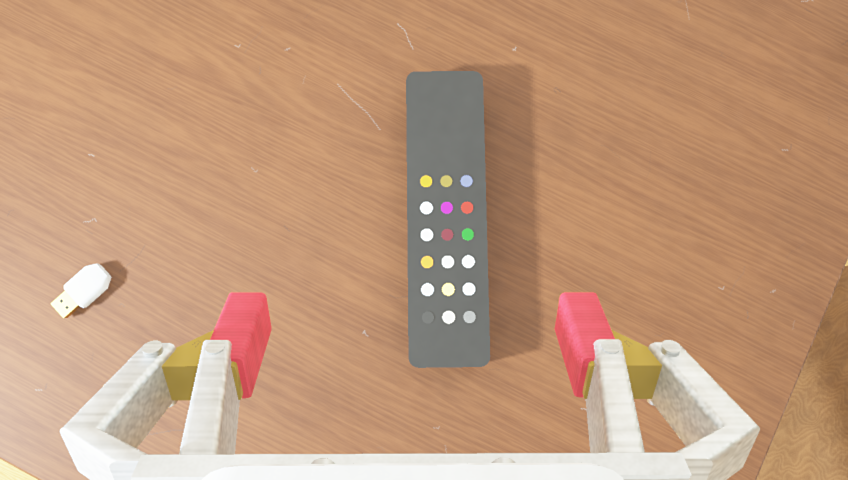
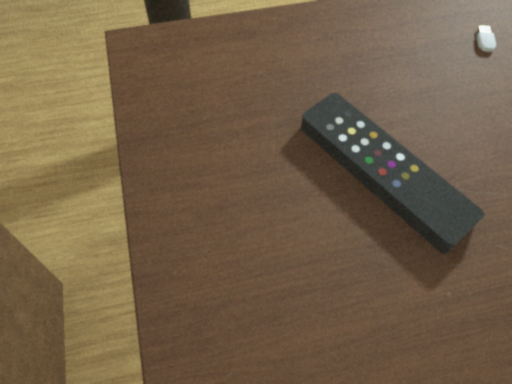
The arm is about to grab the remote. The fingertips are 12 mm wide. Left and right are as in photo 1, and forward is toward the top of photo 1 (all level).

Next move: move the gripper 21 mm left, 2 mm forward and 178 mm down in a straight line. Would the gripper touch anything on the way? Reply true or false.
true
